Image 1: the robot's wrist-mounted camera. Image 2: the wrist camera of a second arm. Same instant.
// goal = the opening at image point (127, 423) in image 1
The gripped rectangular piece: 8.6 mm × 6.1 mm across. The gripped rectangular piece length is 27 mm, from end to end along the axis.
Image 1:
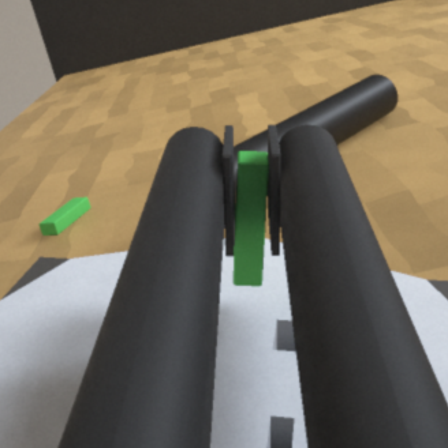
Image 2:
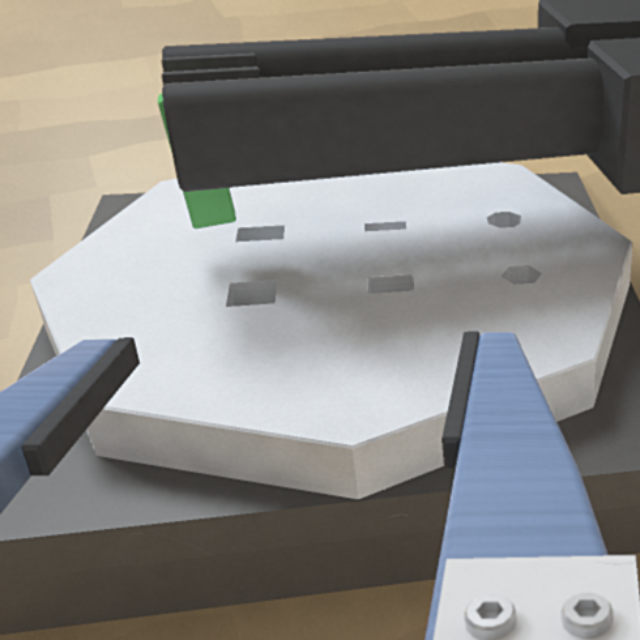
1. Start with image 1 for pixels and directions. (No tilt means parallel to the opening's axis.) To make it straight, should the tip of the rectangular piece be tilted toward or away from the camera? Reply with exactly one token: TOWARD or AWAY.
AWAY
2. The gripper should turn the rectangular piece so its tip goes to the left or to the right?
So the tip goes to the right.
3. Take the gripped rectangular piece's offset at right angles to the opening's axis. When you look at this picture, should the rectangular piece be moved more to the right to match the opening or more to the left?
left
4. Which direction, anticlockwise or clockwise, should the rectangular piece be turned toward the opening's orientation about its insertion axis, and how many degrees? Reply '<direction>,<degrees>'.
clockwise,8
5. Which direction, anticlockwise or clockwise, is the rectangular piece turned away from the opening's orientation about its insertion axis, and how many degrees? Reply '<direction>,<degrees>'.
anticlockwise,8
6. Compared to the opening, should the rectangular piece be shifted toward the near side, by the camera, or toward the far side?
Toward the near side, 29.5 mm.
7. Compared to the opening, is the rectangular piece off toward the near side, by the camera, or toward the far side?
Toward the far side, 29.5 mm.
